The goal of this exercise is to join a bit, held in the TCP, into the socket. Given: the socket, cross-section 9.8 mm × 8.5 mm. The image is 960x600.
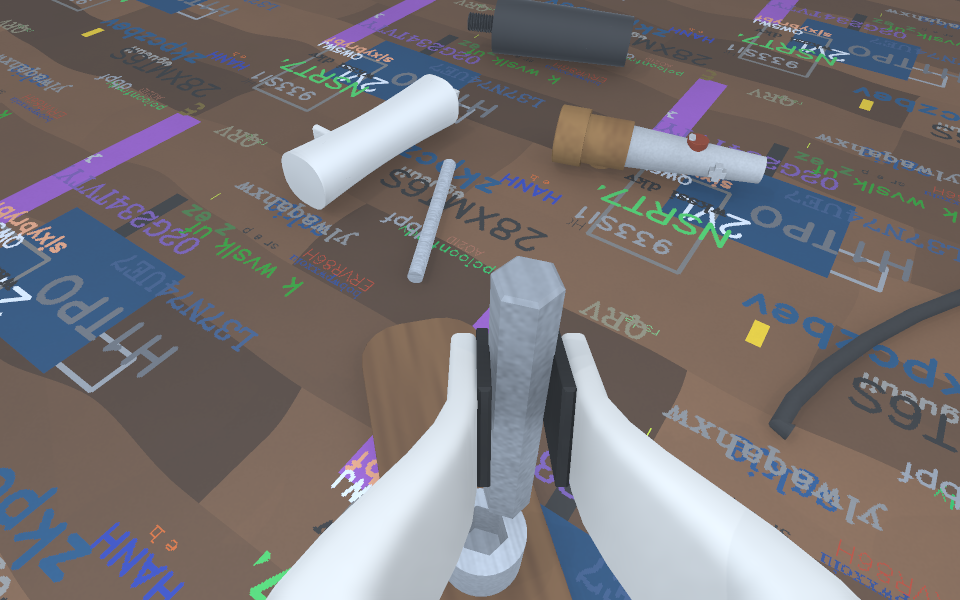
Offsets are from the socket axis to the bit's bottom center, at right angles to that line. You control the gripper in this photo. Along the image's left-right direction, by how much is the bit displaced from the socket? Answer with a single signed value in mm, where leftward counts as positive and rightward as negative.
-4 mm
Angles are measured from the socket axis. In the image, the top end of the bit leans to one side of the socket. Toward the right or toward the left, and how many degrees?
Toward the left, 2°
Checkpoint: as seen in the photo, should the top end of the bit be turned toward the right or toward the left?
right
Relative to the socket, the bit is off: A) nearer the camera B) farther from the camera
B
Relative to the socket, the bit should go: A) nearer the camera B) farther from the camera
A
